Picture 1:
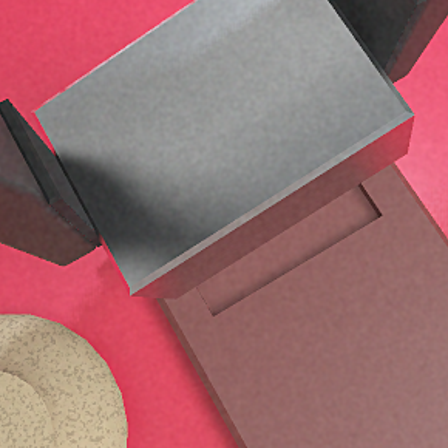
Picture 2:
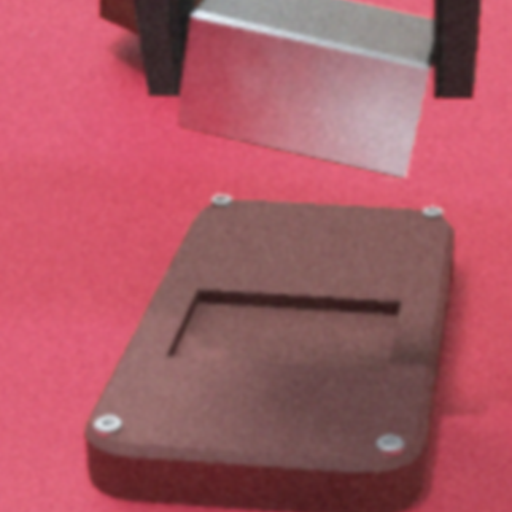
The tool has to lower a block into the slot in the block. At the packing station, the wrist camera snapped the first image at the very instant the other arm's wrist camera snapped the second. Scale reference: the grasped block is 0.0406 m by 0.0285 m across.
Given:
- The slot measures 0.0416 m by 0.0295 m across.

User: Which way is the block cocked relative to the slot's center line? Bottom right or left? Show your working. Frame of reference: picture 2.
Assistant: Bottom at (302, 128)
20 mm back along its center line: (322, 21)
If it were straight, that would be at (301, 18)
The difference has a component of 20.4 px right
At about 5.74 px/mm, that's 20.4 / 5.74 = 3.6 mm
Its tail end leans asin(3.6 / 20) = 10° that way, so its bottom points left
Answer: Left

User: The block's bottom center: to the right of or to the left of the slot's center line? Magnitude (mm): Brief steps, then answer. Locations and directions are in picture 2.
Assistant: Bottom at (302, 128), slot at (287, 327)
Gap along the axis ≈ 40.6 mm
Pushed straight in, it lands at (303, 328)
Its miss has a component of 15.7 px right
Scale that way ≈ 5.17 px/mm
Offset = 15.7 / 5.17 = 3.0 mm
Answer: Right, 3.0 mm

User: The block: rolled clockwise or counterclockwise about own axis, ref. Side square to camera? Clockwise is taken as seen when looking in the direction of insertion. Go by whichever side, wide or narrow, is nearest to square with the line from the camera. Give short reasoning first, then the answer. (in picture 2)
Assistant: Across its bottom, its midline runs from (196, 104) to (407, 152)
Square to the camera, that would run from (195, 107) to (408, 148)
So it's rolled about 5° clockwise
Answer: Clockwise

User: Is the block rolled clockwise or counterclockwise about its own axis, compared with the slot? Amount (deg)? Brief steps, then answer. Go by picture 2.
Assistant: Across its bottom, its midline runs from (196, 104) to (407, 152)
Matched to the slot, that would run from (196, 104) to (408, 152)
So it's rolled about 0°
Answer: 0°

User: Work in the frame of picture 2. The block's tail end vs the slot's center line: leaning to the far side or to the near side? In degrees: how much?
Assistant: Near side, 1°

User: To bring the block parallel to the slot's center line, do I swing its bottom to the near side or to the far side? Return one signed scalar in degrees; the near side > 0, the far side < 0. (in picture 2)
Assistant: 1
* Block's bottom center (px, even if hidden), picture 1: (241, 151)
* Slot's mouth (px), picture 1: (262, 207)
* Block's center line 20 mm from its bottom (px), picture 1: (210, 113)
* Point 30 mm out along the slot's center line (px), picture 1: (259, 162)
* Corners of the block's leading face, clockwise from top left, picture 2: (211, 81), (414, 127), (401, 179), (180, 128)
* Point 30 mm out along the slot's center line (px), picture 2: (286, 182)
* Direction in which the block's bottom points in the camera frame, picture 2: [-0.19, 0.85, 0.49]
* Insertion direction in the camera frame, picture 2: [-0.02, 0.87, 0.49]
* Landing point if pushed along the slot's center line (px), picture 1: (250, 215)

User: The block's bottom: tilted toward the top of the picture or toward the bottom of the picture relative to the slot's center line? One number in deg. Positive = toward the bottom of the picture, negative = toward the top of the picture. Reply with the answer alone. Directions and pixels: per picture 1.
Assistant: -5

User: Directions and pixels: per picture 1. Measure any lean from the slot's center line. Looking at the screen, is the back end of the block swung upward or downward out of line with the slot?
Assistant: downward

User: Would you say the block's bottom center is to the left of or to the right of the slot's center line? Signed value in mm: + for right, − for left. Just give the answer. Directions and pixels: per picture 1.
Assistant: -2.5

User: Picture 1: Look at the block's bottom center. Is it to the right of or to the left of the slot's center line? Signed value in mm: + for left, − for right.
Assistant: 2.5
